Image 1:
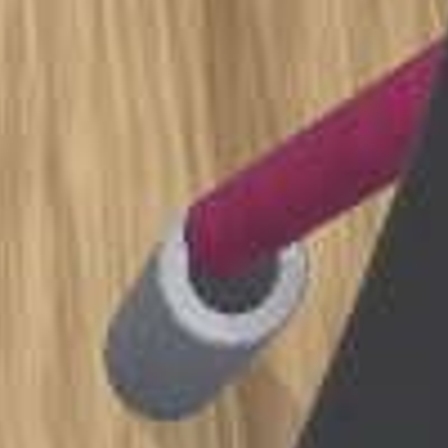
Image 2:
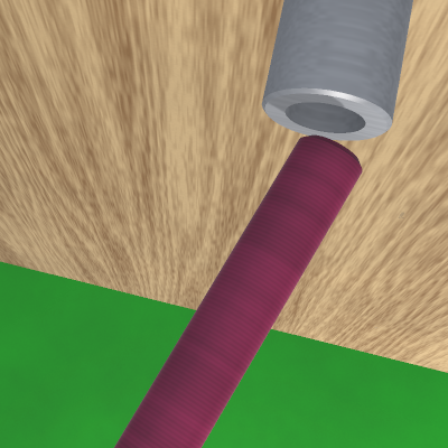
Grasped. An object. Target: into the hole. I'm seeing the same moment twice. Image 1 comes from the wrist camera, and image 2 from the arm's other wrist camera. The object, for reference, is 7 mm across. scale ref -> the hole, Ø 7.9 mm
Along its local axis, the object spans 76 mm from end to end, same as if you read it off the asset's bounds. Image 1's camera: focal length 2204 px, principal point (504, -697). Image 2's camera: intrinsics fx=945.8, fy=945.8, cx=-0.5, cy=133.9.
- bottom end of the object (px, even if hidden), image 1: (218, 237)
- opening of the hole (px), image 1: (233, 264)
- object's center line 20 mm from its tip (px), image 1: (331, 165)
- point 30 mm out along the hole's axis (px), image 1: (297, 181)
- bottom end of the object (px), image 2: (333, 150)
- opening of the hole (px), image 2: (324, 118)
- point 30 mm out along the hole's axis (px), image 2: (268, 410)
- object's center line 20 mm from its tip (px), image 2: (235, 315)
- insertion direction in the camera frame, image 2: [0.27, -0.92, 0.28]
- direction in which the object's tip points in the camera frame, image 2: [0.54, -0.82, 0.16]
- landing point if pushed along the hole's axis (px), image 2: (337, 127)
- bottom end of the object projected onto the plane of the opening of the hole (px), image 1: (213, 243)

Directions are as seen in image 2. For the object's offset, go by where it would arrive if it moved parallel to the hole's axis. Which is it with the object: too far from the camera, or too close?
Too far from the camera, 2.0 mm.

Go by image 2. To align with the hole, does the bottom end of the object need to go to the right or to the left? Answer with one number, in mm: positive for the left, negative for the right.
+1.4

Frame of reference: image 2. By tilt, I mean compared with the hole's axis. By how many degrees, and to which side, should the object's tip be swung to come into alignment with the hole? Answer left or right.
18 degrees, left
